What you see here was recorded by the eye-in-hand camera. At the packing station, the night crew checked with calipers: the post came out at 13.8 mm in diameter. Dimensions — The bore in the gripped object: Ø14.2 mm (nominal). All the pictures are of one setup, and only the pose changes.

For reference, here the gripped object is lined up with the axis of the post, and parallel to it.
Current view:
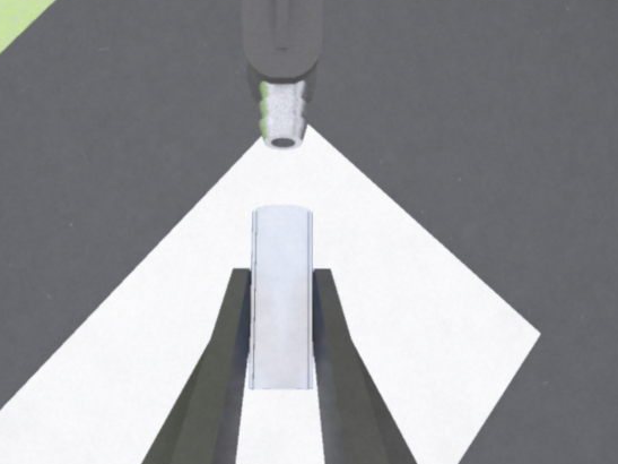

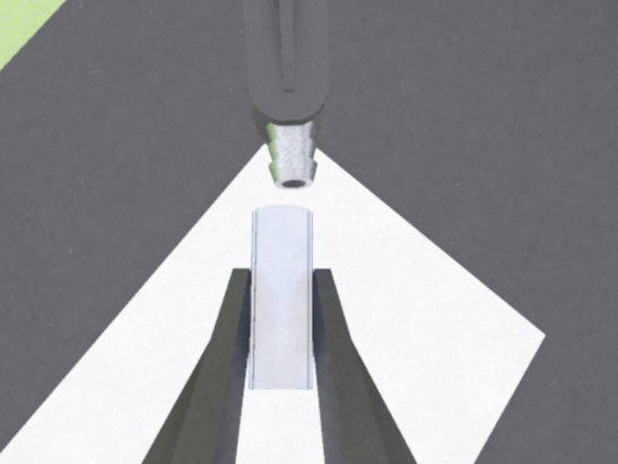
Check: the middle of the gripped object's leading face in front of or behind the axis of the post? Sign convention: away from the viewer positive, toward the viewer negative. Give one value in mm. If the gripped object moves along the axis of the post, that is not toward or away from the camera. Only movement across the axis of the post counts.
-0.9
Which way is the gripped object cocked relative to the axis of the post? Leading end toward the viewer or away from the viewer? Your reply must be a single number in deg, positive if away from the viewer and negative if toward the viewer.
0.0

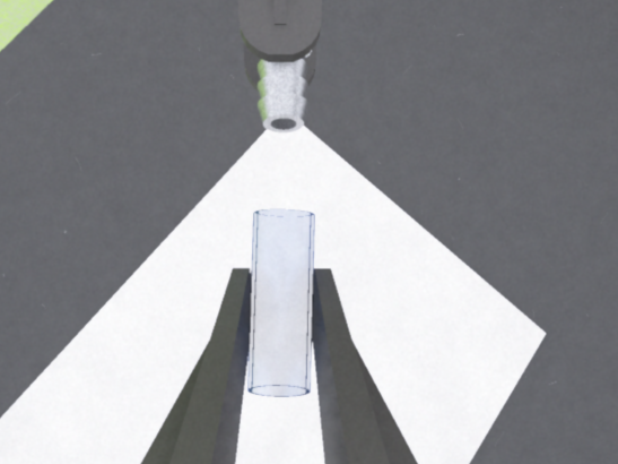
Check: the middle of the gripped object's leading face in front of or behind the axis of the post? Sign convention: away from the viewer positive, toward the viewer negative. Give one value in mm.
4.8
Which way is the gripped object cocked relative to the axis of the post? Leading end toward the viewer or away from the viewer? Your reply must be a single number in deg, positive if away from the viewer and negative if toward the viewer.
-10.1

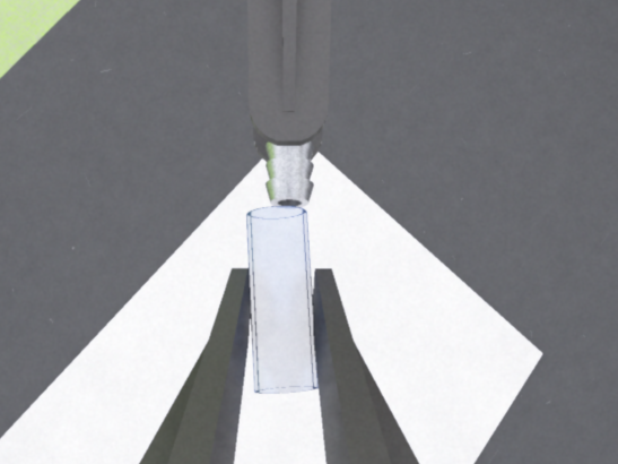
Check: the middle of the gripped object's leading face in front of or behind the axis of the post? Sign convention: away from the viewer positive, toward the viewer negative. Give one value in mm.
-4.8
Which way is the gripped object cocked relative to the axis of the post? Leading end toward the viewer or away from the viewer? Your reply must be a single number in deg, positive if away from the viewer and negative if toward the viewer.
-3.7

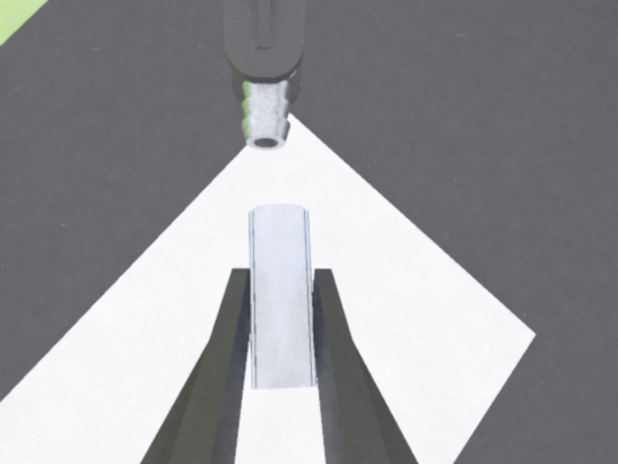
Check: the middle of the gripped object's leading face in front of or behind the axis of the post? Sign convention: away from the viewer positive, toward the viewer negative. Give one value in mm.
1.9
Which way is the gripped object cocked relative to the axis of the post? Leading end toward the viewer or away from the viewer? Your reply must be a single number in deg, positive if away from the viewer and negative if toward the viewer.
2.7

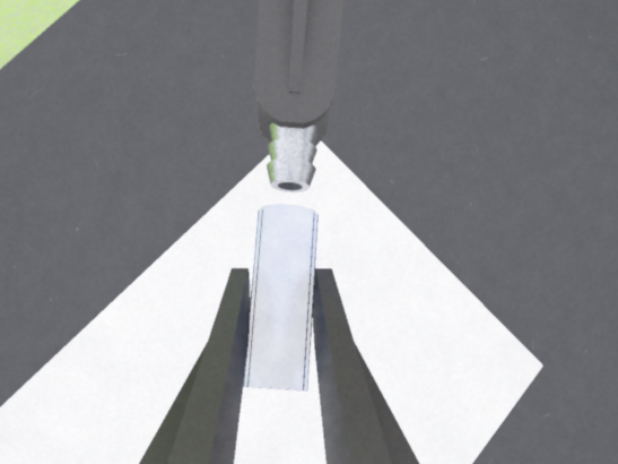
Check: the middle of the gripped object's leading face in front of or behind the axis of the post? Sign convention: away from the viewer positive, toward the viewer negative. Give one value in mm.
0.1
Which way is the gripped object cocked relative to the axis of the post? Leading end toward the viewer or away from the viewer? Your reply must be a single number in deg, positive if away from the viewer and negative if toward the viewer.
0.4

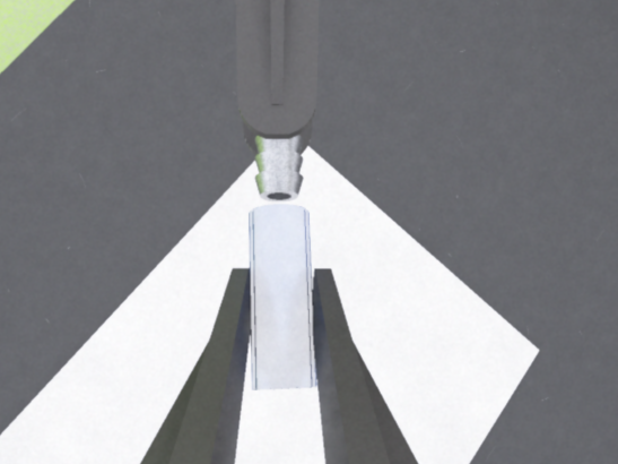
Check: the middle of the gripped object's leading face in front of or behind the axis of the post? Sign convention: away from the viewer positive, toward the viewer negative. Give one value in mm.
-3.5
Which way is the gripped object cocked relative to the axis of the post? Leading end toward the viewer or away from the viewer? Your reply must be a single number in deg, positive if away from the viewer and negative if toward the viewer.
0.7

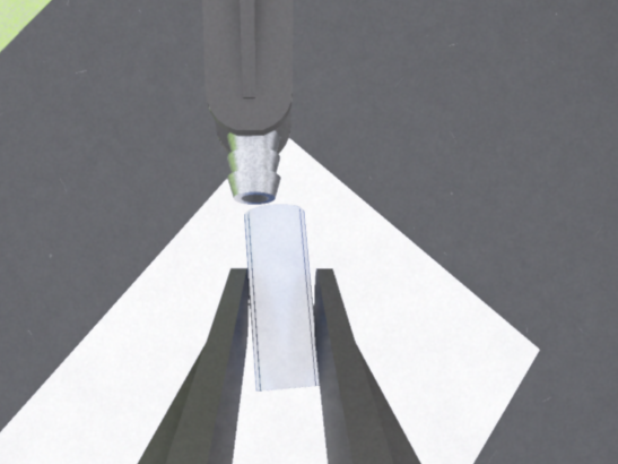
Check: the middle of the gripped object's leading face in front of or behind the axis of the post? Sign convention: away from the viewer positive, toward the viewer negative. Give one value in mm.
8.8
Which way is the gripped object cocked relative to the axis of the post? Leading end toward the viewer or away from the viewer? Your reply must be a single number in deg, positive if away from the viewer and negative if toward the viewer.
0.5
